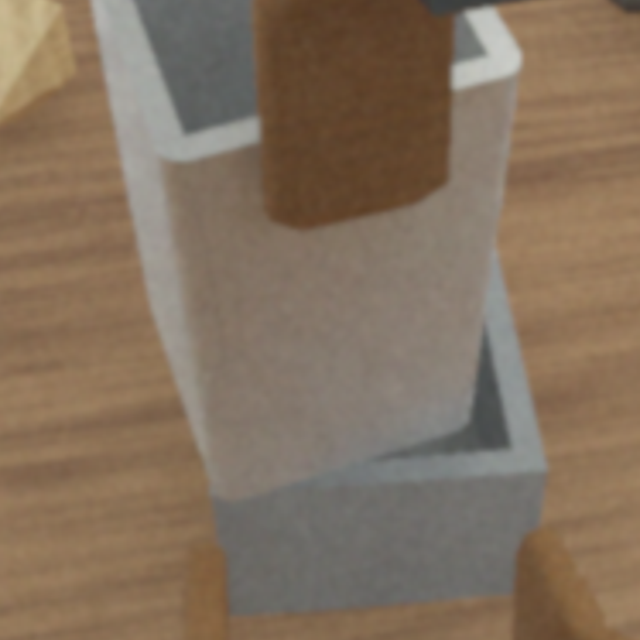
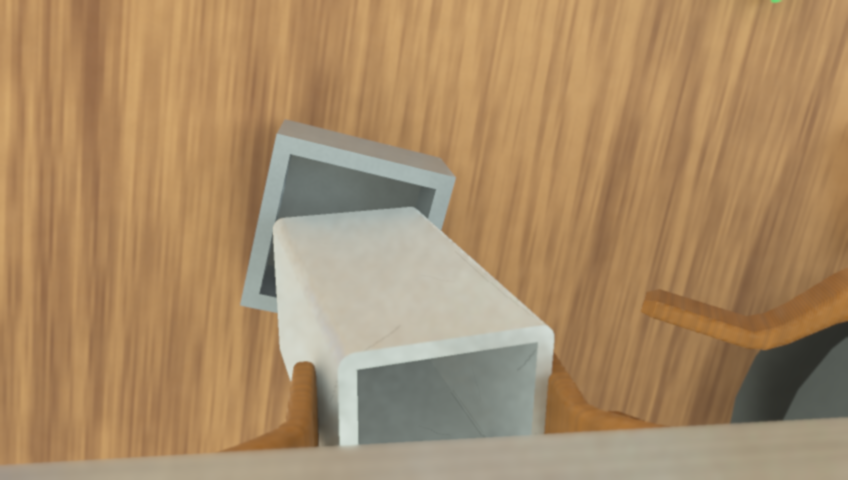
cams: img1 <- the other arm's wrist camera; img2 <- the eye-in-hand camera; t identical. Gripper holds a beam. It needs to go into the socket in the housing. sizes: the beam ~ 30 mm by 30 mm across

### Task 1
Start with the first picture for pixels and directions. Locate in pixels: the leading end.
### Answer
[305, 356]
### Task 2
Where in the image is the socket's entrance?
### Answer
[365, 362]
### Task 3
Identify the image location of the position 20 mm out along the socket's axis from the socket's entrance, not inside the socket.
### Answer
[363, 233]
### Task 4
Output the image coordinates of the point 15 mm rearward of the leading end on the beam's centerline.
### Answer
[302, 281]
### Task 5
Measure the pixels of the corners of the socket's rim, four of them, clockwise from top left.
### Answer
[233, 284], [474, 268], [512, 449], [240, 470]
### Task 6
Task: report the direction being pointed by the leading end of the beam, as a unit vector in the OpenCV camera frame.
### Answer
[-0.01, 0.55, 0.84]
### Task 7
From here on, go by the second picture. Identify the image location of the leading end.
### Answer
[350, 282]
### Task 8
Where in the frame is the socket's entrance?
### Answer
[346, 242]
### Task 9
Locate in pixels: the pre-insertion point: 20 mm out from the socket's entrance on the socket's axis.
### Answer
[348, 272]
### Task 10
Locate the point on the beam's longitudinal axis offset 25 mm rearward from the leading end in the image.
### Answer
[383, 334]
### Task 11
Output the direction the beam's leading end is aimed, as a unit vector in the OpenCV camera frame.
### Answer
[-0.32, -0.32, 0.89]
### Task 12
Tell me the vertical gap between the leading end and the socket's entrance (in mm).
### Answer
4.1
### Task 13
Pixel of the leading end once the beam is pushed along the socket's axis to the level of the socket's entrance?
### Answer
[349, 275]
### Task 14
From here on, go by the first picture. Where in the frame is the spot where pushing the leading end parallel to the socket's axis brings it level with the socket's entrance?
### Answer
[306, 380]
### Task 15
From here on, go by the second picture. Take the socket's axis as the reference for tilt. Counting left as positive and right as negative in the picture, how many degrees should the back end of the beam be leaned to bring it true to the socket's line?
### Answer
12°
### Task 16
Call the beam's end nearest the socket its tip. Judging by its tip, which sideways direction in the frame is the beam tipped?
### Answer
Left
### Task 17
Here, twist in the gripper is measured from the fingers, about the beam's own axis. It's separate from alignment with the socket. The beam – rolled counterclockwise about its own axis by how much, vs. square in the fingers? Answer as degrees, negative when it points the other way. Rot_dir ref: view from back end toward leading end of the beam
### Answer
0
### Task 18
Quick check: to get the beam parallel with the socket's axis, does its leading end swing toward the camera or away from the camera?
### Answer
away
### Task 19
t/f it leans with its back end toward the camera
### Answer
false
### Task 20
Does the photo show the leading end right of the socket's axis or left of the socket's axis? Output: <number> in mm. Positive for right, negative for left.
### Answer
+0.2
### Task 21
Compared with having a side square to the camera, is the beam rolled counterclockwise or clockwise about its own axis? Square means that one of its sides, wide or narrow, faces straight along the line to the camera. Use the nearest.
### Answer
clockwise
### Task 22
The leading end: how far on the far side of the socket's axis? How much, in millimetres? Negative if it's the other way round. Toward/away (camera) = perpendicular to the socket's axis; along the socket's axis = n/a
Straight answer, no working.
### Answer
+7.4
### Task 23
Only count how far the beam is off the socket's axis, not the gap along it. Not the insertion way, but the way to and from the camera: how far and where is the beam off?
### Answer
7.4 mm too far from the camera
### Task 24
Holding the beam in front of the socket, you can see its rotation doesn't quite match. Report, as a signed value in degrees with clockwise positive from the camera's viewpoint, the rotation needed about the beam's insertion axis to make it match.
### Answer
+15 degrees
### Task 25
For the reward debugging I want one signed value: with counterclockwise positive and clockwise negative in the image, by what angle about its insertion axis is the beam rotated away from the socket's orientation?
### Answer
15°
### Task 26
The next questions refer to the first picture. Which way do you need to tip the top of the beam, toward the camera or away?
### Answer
away
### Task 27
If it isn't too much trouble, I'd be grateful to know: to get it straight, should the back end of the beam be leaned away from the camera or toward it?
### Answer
Away
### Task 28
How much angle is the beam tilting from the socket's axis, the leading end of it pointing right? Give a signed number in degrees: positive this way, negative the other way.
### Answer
-1
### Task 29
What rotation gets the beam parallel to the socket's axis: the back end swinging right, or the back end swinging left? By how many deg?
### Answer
1 degree left
